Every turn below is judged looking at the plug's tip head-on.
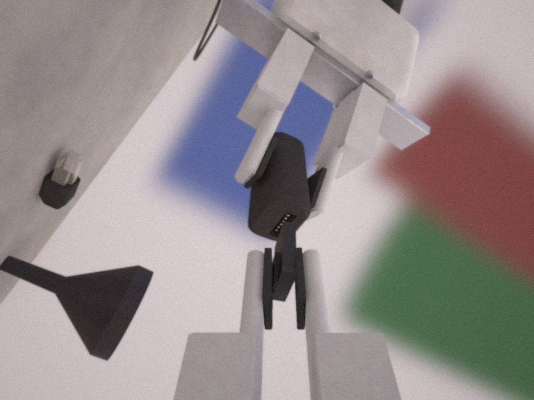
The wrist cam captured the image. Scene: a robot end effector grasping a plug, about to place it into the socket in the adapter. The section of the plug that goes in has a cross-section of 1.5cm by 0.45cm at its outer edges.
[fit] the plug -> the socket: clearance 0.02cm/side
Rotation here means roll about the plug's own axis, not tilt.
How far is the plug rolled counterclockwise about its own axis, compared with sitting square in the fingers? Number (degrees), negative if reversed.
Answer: 14
